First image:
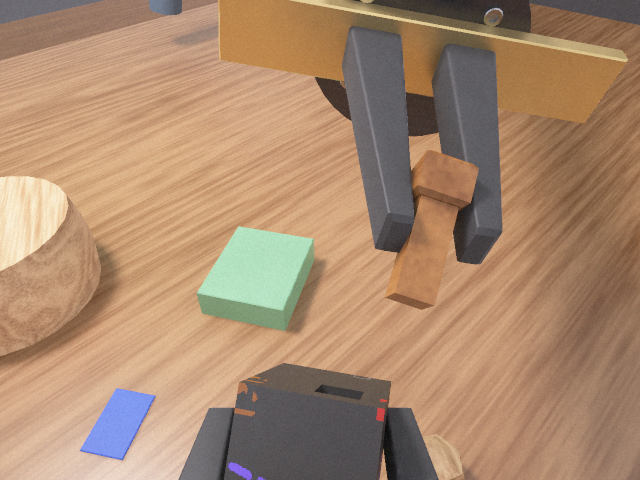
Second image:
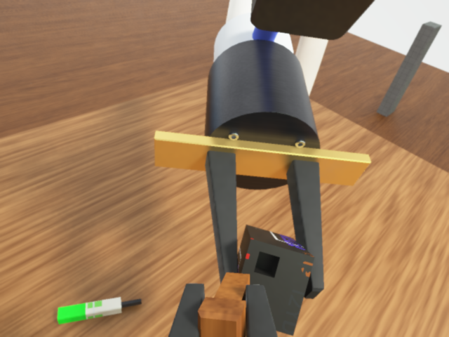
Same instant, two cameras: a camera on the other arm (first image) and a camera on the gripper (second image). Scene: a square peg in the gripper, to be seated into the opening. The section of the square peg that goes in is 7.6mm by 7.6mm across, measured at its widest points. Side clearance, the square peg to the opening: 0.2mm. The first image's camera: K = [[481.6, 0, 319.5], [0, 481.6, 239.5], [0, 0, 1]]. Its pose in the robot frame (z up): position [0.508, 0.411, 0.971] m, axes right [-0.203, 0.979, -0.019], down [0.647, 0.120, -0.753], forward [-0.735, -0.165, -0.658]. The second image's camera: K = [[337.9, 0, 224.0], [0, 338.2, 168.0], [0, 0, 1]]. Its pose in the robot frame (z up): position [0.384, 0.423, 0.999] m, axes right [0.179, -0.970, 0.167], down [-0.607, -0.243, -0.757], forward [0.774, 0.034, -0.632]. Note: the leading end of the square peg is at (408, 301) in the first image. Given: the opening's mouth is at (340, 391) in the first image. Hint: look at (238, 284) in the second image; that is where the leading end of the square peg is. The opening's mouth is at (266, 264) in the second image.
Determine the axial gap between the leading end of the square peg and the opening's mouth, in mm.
17.4 mm

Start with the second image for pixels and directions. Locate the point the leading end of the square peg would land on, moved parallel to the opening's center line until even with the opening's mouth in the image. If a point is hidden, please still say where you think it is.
(237, 270)

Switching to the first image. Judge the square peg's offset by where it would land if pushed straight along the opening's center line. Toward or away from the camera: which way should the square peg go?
Toward the camera

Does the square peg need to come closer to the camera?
Yes.

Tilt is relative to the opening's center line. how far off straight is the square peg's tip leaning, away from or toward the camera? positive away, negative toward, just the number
-10°

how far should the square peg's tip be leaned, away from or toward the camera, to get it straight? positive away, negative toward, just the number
+10°

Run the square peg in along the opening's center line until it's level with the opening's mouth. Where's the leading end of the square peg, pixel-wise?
(397, 396)

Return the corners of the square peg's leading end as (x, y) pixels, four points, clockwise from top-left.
(384, 297), (394, 292), (434, 305), (421, 309)

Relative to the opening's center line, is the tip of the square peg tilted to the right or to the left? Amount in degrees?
left, 8°

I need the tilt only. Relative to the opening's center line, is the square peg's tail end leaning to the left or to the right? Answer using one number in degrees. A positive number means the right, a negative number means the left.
8

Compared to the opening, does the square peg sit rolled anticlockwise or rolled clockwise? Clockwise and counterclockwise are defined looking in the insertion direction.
anticlockwise

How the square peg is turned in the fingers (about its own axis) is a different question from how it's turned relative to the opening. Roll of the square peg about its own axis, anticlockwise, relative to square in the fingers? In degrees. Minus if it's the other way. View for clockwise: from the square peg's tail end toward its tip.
1

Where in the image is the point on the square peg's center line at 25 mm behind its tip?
(439, 182)

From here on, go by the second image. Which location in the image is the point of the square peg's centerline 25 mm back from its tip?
(221, 327)

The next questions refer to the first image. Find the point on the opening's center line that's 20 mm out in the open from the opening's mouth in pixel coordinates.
(354, 278)

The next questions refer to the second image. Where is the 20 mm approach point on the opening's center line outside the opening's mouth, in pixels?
(273, 279)

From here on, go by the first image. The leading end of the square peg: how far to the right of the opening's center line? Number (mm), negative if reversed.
10.2

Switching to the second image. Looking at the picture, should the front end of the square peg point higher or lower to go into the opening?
lower
